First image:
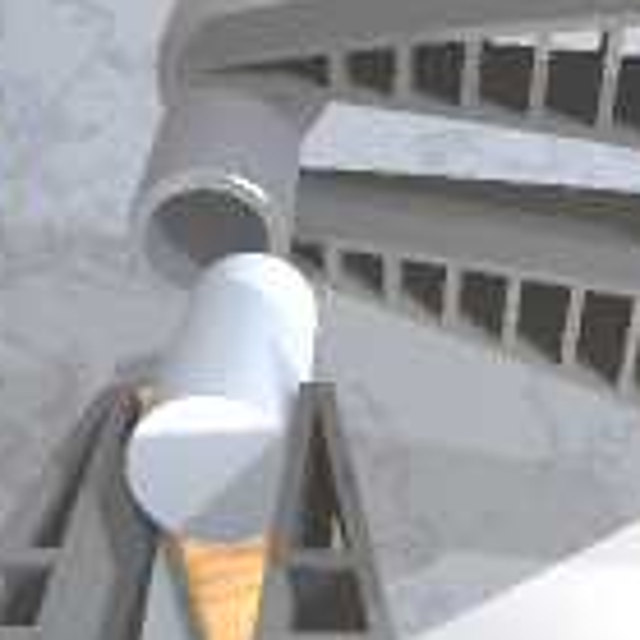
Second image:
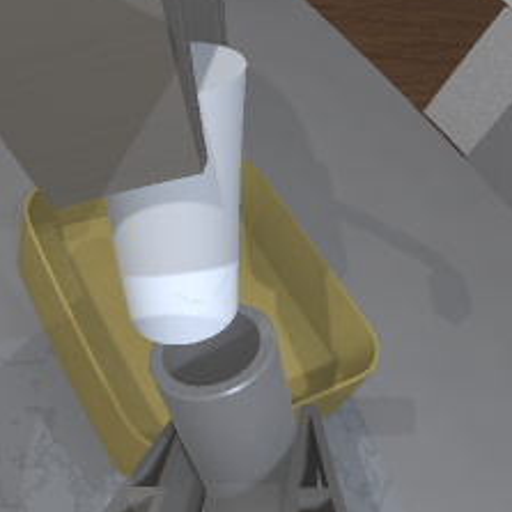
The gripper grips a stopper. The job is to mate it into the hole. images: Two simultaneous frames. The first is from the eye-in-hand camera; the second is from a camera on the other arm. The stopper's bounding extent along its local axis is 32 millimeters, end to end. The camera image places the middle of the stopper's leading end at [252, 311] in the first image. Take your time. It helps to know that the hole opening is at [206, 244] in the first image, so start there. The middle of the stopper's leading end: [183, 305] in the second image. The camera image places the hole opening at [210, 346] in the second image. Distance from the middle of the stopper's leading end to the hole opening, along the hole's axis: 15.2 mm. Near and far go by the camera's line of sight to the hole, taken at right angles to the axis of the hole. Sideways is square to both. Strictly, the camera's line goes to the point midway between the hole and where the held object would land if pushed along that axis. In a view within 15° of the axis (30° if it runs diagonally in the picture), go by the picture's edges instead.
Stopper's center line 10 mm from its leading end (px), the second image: [176, 242]
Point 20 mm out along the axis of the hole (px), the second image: [178, 242]
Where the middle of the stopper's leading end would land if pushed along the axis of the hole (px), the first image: [263, 237]
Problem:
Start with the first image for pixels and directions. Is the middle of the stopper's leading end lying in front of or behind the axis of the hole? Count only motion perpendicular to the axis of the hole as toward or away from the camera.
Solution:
In front
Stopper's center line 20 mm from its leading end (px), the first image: [229, 404]
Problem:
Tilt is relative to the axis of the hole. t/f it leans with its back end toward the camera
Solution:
true
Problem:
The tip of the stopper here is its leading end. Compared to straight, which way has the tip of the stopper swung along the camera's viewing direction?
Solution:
Away from the camera
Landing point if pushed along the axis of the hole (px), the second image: [210, 381]
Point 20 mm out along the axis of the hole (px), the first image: [186, 345]
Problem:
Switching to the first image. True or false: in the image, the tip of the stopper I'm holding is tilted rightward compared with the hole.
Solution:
True
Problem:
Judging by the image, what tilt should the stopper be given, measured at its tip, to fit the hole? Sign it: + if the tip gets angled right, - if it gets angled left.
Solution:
-4°
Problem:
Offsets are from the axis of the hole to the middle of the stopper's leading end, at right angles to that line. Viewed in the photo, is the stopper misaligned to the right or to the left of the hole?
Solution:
Right
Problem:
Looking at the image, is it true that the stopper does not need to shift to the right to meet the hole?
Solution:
Yes
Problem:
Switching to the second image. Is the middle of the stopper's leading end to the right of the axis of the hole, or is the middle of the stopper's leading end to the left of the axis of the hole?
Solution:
Left
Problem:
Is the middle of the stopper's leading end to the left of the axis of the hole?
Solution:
Yes
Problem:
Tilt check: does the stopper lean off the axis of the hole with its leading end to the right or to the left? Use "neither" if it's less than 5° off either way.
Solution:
Left
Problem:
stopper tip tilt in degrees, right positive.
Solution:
-9
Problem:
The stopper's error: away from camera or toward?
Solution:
Toward the camera.
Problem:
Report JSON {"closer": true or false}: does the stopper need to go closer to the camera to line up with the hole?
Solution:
{"closer": false}
